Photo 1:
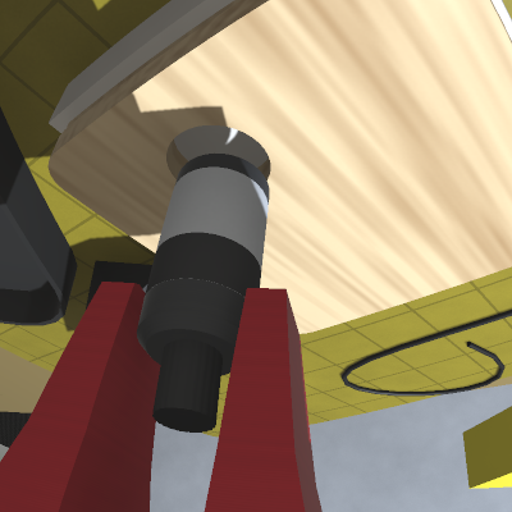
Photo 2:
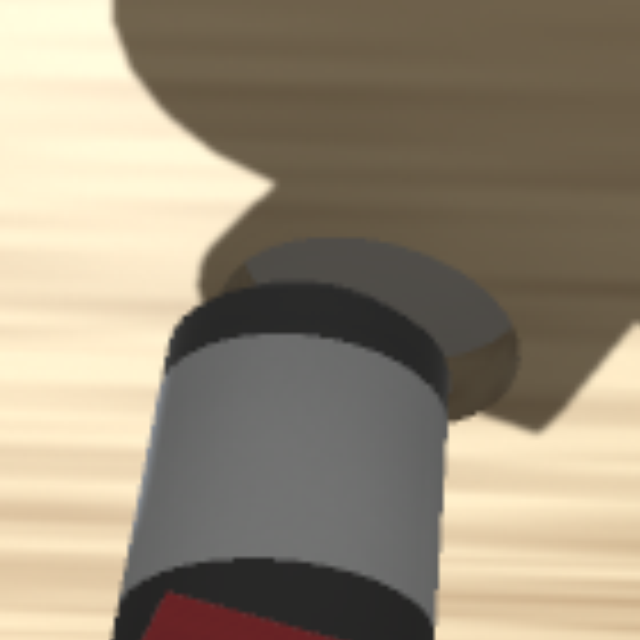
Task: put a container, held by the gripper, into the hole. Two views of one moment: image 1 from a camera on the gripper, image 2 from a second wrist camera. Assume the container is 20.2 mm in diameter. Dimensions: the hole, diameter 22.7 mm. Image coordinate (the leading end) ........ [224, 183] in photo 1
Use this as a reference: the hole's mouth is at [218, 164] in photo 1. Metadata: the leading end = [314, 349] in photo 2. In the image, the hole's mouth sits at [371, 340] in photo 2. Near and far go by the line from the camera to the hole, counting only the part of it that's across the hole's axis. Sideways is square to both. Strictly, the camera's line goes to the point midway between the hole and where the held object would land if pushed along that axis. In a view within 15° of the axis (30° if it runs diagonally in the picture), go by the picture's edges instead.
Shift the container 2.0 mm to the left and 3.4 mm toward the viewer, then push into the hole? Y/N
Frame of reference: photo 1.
No. Tilt the container's back end 5° away from the viewer, pivoting on its leading end. Then make that move, and slide it straight in.
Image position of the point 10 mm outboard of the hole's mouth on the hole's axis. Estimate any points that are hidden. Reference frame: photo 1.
[211, 200]
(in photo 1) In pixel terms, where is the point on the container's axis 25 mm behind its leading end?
[206, 276]
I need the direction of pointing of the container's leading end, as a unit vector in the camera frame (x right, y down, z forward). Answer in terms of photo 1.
[-0.05, -0.71, 0.71]
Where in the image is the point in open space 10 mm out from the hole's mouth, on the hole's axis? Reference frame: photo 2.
[347, 446]
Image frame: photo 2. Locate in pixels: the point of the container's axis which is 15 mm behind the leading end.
[292, 522]
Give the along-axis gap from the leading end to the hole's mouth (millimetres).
2.0 mm
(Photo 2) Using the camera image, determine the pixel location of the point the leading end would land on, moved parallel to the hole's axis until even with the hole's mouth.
[319, 328]
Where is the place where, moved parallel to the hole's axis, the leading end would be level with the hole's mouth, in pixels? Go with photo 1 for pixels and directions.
[225, 176]
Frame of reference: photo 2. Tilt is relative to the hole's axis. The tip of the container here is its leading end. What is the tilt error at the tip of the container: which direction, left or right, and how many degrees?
Left, 6°
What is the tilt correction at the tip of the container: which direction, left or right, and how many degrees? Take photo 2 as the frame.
Right, 6°
